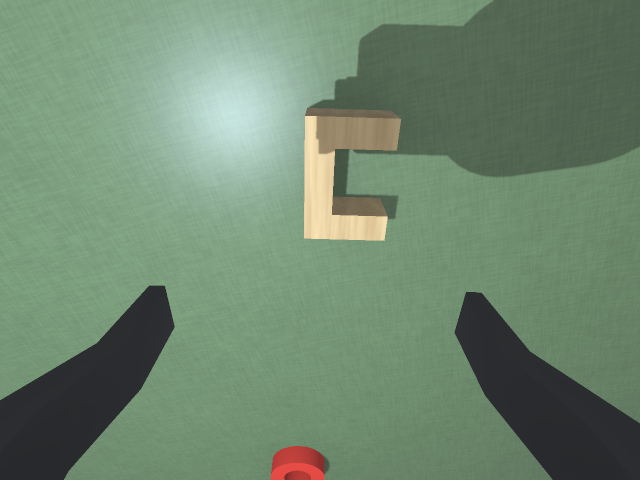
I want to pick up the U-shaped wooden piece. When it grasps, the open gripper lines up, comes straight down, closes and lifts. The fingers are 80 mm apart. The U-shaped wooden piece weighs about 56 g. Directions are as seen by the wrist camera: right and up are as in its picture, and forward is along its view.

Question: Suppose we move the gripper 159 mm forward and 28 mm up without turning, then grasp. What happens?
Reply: A finger hits the U-shaped wooden piece on the way in.

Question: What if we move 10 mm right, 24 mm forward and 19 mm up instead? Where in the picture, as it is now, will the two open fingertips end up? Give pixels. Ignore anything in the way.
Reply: (230, 238) and (460, 243)

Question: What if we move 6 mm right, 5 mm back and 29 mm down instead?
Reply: (186, 421) and (492, 426)

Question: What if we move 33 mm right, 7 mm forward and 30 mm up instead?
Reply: (292, 201) and (560, 207)

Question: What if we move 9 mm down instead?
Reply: (170, 338) and (459, 344)

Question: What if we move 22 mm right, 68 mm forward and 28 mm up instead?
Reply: (280, 219) and (448, 223)

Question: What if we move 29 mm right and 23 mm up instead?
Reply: (275, 225) and (564, 231)

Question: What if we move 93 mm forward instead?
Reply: (244, 273) and (390, 276)
